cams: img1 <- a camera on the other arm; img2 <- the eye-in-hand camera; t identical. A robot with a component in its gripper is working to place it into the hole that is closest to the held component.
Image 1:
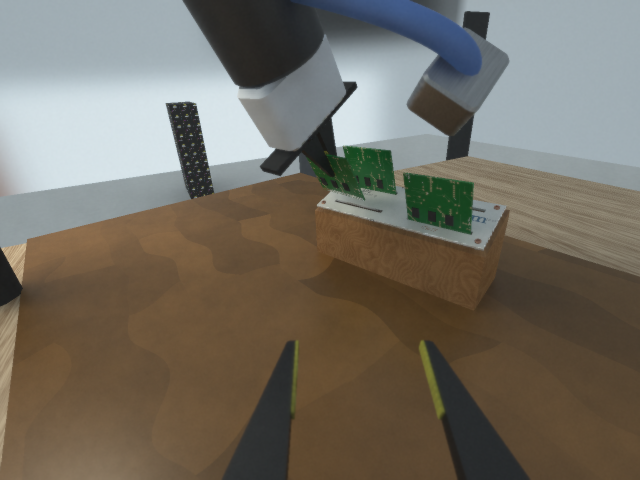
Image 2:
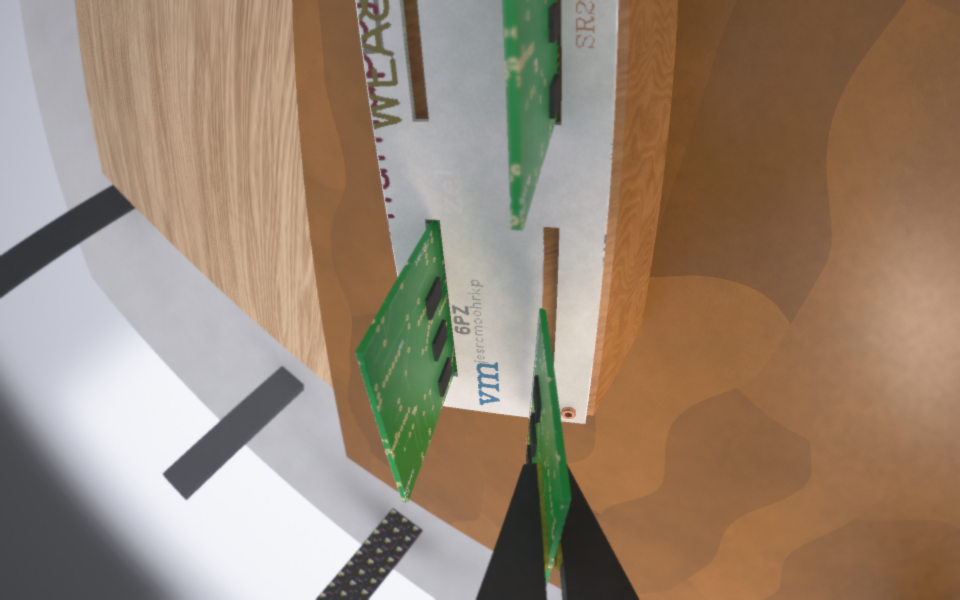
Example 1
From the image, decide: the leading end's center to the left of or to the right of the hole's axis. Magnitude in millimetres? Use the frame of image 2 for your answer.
Left, 0.3 mm
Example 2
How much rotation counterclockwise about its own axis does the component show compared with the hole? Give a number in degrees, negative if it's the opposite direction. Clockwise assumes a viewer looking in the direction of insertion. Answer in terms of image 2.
-3
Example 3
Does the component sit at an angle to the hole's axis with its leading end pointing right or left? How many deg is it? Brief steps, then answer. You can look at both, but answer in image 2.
Leading end at (535, 382)
50 mm back along its center line: (550, 553)
If it were straight, that would be at (498, 550)
The difference has a component of 51.4 px right
At about 4.75 px/mm, that's 51.4 / 4.75 = 10.8 mm
Its back end leans asin(10.8 / 50) = 12° that way, so its leading end points left
So: Left, 12 deg
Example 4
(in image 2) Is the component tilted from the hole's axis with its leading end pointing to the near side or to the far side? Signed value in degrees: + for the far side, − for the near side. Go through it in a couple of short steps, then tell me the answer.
If it were straight, the component would be seen about 48° from end-on
It's seen about 47° from end-on
Its back end leans 48 - 47 = 1° to the near side, so its leading end points to the far side
So: 1
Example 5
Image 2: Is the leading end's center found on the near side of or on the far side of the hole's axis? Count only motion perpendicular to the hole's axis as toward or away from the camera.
Far side
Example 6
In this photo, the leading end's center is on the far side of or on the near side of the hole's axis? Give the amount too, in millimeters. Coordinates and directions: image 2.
Far side, 16.4 mm
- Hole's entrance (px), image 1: (357, 205)
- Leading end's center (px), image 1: (343, 194)
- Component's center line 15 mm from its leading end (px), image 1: (338, 183)
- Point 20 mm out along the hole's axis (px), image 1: (353, 188)
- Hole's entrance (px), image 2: (549, 317)
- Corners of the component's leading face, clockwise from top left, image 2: (538, 309), (545, 309), (531, 438), (526, 438)
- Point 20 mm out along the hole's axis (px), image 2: (538, 372)
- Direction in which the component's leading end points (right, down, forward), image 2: [0.00, -0.61, 0.79]
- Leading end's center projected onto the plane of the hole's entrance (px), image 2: (539, 360)
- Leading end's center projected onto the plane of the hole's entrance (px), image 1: (345, 201)
